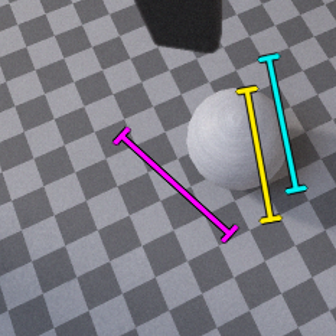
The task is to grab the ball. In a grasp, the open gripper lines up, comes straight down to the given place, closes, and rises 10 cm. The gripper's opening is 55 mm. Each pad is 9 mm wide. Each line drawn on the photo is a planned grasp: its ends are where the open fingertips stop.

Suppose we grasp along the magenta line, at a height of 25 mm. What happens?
The fingers miss it, and close on air.
